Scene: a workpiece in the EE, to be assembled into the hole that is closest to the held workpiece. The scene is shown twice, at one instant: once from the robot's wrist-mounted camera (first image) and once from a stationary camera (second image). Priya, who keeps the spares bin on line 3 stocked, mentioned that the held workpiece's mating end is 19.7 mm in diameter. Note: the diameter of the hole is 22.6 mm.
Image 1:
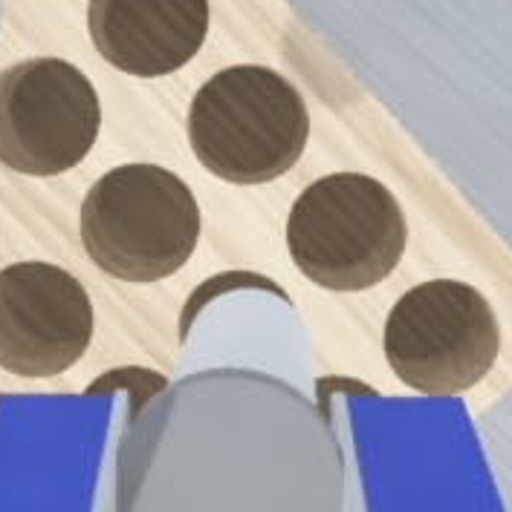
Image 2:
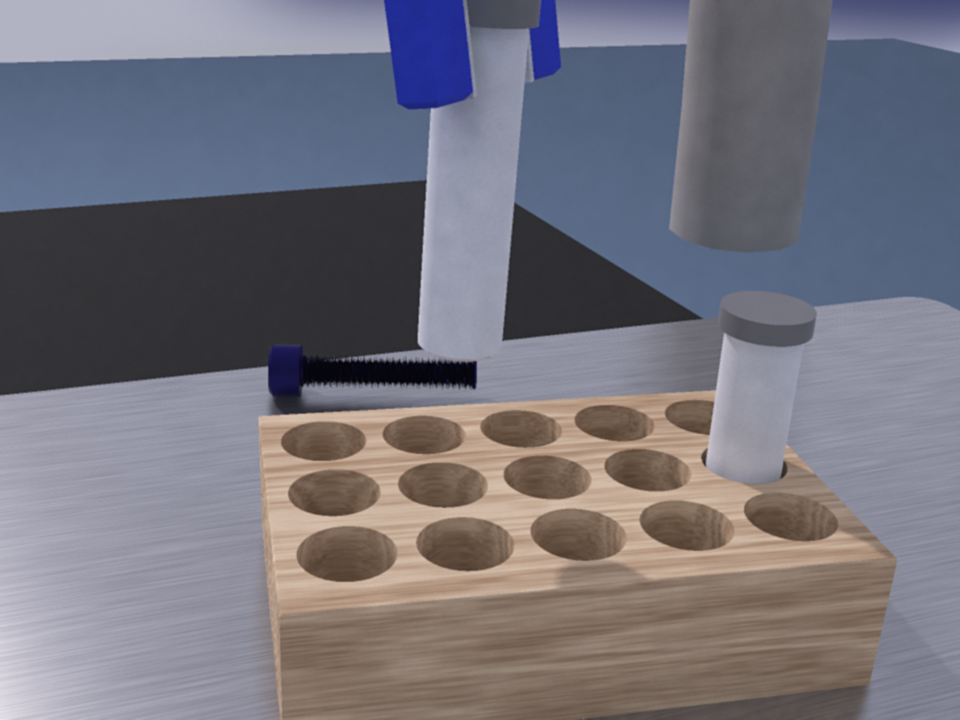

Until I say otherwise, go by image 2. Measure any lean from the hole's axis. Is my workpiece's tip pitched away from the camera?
No.

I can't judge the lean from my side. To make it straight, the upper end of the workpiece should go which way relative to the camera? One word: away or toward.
toward

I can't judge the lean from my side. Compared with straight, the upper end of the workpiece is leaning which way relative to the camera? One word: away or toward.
away

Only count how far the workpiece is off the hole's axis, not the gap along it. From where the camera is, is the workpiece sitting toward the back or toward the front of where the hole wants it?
front

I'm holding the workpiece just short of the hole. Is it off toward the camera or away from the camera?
It's off toward the camera.

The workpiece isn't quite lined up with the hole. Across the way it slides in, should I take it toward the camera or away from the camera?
away

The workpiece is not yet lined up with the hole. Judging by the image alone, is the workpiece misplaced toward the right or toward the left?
Toward the right

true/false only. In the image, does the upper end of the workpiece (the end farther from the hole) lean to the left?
false

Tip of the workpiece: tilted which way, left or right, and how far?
2° to the left
